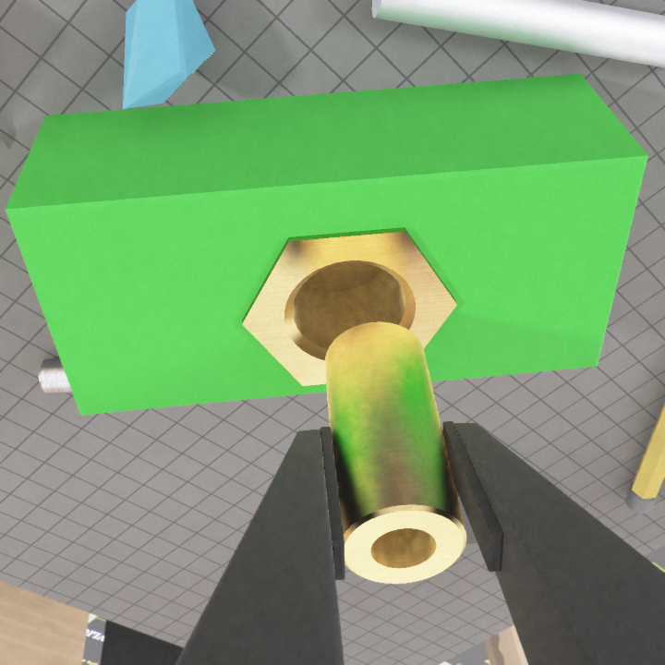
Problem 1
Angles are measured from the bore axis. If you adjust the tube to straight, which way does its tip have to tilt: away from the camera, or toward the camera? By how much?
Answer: Toward the camera, 2 degrees

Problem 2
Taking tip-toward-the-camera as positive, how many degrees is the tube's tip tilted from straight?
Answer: -2 degrees

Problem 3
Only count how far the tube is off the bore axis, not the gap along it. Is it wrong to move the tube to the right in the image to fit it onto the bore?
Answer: Yes

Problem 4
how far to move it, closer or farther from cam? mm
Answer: closer, 8 mm

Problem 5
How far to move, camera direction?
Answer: 8 mm toward the camera.
